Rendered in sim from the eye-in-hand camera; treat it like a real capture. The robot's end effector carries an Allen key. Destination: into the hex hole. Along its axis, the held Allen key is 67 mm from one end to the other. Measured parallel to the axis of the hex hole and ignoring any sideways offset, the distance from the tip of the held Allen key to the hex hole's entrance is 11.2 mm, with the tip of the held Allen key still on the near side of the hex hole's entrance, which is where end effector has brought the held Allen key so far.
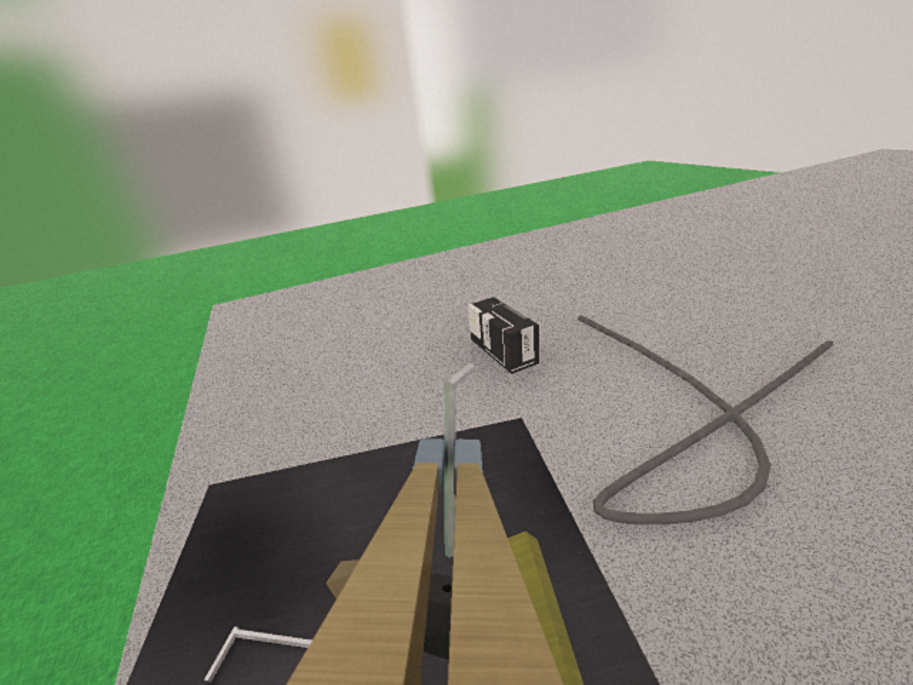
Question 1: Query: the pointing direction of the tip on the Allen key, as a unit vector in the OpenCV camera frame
[0.00, 0.98, 0.21]
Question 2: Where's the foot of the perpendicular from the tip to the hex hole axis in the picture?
(447, 560)
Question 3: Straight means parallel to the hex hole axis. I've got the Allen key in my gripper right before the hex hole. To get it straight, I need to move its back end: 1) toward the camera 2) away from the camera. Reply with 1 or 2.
2
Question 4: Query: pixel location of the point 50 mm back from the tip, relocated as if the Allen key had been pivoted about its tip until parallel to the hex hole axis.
(449, 423)
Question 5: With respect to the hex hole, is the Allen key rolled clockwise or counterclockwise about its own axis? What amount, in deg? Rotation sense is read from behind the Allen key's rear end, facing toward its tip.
Can't tell exactly from this view: probably between 34 degrees clockwise and 7 degrees counterclockwise. A closer look or another angle would help.
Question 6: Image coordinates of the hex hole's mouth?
(447, 588)
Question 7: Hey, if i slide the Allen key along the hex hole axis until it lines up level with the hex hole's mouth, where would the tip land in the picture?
(450, 581)
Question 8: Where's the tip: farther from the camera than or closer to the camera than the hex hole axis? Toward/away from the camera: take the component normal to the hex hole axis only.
Farther
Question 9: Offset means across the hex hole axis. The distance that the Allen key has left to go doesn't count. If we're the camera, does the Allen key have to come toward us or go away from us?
toward us
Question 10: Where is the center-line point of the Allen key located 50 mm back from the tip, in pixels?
(450, 425)
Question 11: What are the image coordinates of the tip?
(450, 554)
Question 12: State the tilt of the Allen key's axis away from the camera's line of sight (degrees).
51 degrees
